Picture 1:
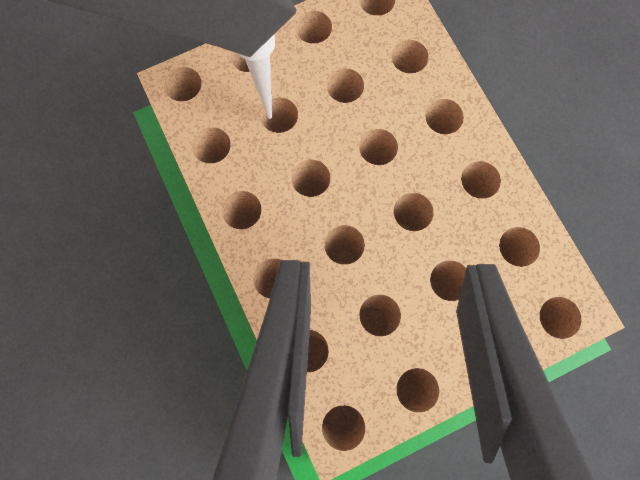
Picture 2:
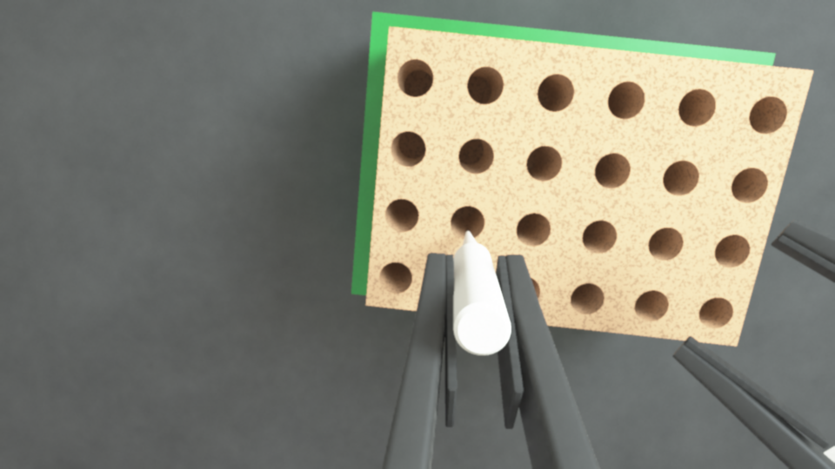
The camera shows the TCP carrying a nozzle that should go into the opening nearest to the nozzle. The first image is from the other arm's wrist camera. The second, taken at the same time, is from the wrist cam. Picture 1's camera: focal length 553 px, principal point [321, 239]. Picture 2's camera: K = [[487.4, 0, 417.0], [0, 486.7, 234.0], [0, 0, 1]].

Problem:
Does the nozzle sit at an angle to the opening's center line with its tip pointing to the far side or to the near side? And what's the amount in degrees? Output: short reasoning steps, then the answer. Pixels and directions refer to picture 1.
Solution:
Tip at [269, 116]
30 mm back along its center line: [261, 74]
If it were straight, that would be at [260, 77]
The difference has a component of 3.4 px to the far side
At about 2.67 px/mm, that's 3.4 / 2.67 = 1.3 mm
Its tail end leans asin(1.3 / 30) = 2° that way, so its tip points to the near side
So: 2° to the near side
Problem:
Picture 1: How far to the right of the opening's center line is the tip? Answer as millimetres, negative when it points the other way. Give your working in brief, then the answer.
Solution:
Tip at [269, 116], opening at [279, 115]
Gap along the axis ≈ 3.2 mm
Pushed straight in, it lands at [270, 120]
Its miss has a component of 9.5 px left
Scale that way ≈ 2.51 px/mm
Offset = 9.5 / 2.51 = 3.8 mm
So: -3.8
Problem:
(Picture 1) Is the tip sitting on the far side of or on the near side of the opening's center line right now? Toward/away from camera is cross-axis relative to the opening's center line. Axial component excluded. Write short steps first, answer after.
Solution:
Picture 1: tip at [269, 116], opening at [279, 115]
Picture 2: tip at [467, 233], opening at [467, 222]
Let g be the gap along the axis, d the offset away from picture 1's camera, and s the offset to the right in picture 1
s ≈ -3.8 mm
In picture 1 it looks 0.1 mm out along the axis: 0.44 g + 0.9 d + 0.02 s = 0.1
In picture 2 it looks 4.5 mm out along the axis: 0.22 g - 0.6 d - 0.77 s = 4.5
Solving: g = 3.3 mm, d = -1.4 mm
So: near side
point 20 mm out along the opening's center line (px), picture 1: [274, 90]
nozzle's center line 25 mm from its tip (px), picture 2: [469, 246]
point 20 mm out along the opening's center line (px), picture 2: [470, 232]
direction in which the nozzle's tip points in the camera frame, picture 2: [0.07, -0.20, 0.98]
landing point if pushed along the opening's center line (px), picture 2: [467, 231]
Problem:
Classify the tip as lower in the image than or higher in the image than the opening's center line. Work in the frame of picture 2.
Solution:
lower
